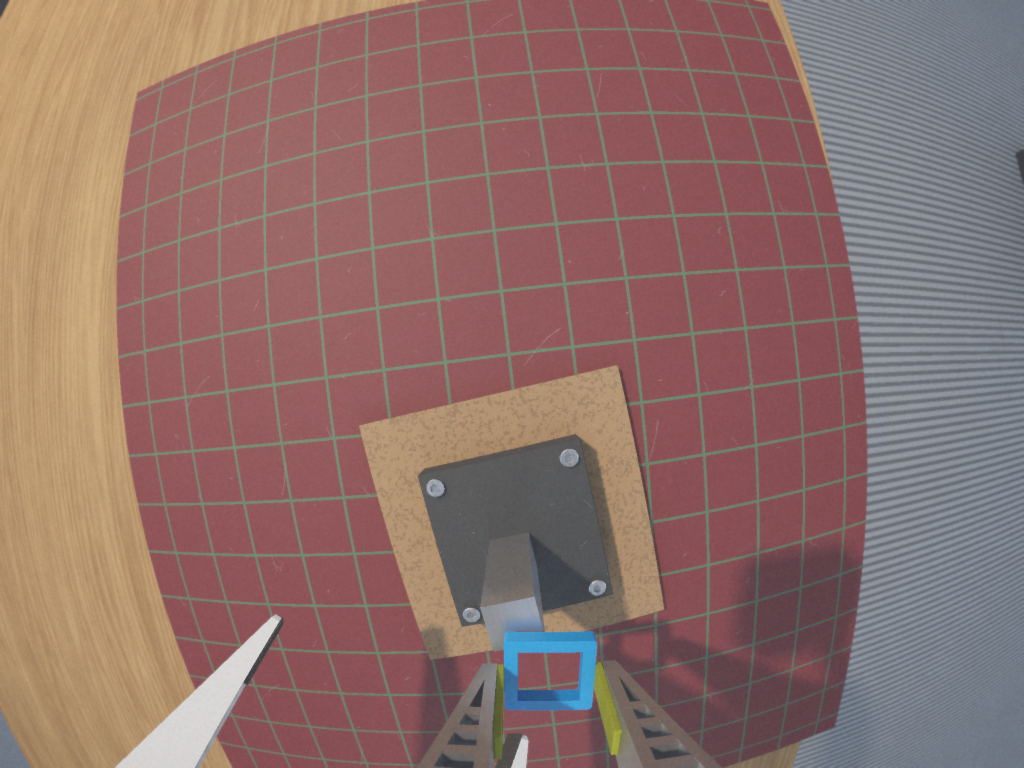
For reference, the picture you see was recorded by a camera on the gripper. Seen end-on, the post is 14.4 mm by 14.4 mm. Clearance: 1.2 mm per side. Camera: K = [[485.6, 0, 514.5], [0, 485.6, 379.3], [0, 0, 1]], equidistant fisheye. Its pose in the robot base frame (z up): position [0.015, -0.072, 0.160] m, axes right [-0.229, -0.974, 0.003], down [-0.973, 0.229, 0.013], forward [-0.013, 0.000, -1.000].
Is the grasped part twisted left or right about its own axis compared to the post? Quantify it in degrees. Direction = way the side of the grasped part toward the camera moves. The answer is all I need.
13° right
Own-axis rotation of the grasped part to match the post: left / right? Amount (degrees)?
13° left
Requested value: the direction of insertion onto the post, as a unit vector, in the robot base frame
[0.00, 0.00, -1.00]
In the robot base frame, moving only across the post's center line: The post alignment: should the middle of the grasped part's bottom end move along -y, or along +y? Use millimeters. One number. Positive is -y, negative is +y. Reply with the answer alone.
-6
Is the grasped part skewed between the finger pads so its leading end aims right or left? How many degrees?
2° right
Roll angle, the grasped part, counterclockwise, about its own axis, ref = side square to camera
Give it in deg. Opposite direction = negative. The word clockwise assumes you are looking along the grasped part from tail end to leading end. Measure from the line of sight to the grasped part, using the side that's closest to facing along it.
-4
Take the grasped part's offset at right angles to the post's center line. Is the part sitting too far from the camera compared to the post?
Yes
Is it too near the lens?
No
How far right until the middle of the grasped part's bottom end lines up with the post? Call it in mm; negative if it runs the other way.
-9
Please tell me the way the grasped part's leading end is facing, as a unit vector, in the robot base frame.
[0.00, -0.04, -1.00]
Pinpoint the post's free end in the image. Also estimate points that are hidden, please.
(513, 625)
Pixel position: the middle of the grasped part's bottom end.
(548, 666)
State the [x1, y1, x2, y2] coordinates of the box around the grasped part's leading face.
[504, 630, 595, 698]
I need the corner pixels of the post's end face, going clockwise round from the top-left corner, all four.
(480, 607), (534, 596), (546, 641), (493, 651)
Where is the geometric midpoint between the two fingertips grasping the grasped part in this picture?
(549, 674)
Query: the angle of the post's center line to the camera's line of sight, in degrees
30
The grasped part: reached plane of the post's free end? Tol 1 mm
Yes
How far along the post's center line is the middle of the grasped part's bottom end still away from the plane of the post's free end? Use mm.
1 mm
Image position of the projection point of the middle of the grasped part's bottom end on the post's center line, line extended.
(513, 626)
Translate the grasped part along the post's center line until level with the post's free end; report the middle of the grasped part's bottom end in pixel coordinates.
(548, 665)
